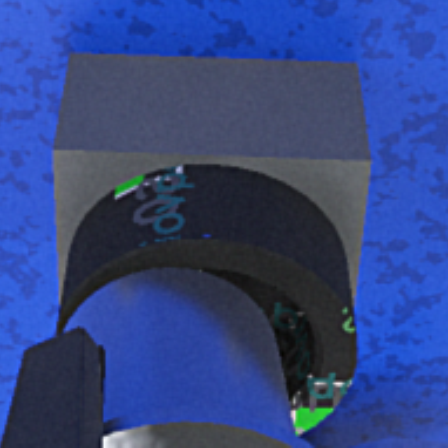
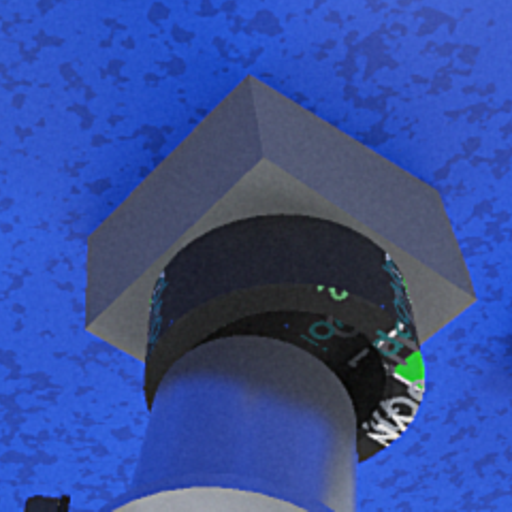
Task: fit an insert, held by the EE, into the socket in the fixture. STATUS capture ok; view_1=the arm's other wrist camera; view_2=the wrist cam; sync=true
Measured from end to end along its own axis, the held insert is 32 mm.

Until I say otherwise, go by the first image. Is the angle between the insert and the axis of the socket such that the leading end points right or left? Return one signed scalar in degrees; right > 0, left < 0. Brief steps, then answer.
Leading end at (167, 367)
10 mm back along its center line: (171, 424)
If it were straight, that would be at (163, 439)
The difference has a component of 7.1 px right
At about 8.8 px/mm, that's 7.1 / 8.8 = 0.8 mm
Its tail end leans asin(0.8 / 10) = 5° that way, so its leading end points left
Answer: -5
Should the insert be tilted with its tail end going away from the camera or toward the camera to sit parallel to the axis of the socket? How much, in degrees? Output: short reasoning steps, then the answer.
If it were straight, the insert would be seen about 50° from end-on
It's seen about 37° from end-on
Its tail end leans 50 - 37 = 13° toward the camera, so its leading end points away from the camera
Answer: away, 13 degrees
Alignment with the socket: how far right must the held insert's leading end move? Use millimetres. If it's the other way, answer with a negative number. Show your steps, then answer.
Leading end at (167, 367), socket at (205, 355)
Gap along the axis ≈ 3.3 mm
Pushed straight in, it lands at (168, 344)
Its miss has a component of 37.3 px left
Scale that way ≈ 8.01 px/mm
Offset = 37.3 / 8.01 = 4.7 mm
Answer: +4.7
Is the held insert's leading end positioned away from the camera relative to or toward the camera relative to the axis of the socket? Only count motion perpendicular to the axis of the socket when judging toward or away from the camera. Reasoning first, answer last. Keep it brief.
The first image: leading end at (167, 367), socket at (205, 355)
The second image: leading end at (253, 424), socket at (284, 390)
Let g be the gap along the axis, d the offset away from the first image's camera, and s the offset to the right in the first image
s ≈ -4.7 mm
In the first image it looks 1.4 mm out along the axis: 0.76 g + 0.65 d + 0.01 s = 1.4
In the second image it looks -4.4 mm across the axis (right is positive): 0.72 d + 0.69 s = -4.4
Solving: g = 3.3 mm, d = -1.6 mm
Answer: toward
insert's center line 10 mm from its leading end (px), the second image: (246, 479)
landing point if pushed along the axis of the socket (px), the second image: (252, 403)
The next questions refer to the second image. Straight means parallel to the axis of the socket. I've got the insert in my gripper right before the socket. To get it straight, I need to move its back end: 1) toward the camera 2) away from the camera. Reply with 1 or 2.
2
